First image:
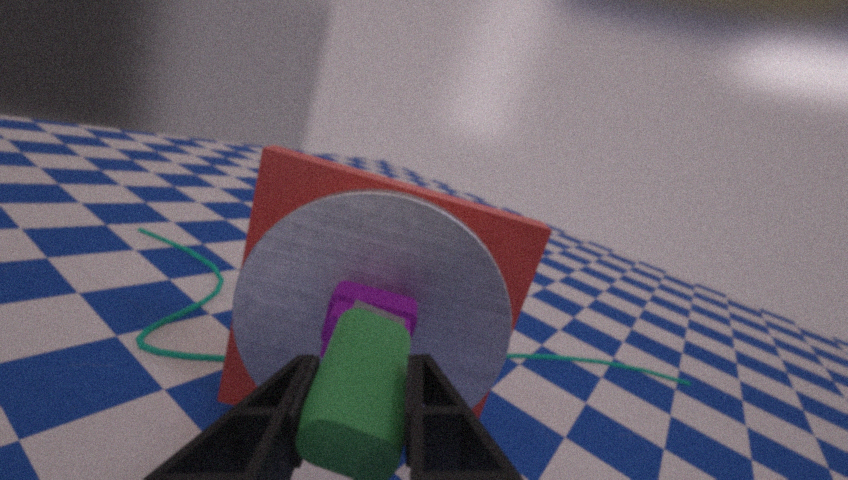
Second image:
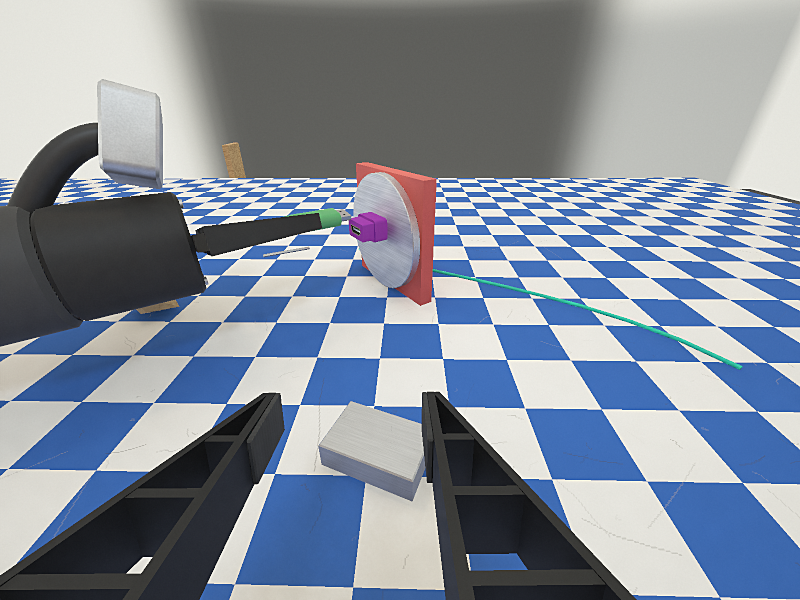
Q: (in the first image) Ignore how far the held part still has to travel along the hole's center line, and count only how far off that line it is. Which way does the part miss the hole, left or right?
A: right

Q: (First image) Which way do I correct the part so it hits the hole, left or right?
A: left

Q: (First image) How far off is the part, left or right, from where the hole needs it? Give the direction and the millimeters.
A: 1.7 mm right

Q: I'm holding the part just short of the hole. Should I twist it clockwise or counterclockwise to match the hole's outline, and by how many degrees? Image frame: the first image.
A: Counterclockwise, 8 degrees.

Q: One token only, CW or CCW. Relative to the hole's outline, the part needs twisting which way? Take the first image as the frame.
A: CCW

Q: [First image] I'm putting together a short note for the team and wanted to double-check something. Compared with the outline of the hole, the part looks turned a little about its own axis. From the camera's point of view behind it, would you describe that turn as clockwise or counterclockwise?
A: Clockwise

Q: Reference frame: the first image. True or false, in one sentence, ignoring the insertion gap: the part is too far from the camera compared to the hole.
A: False, it is not too far from the camera.
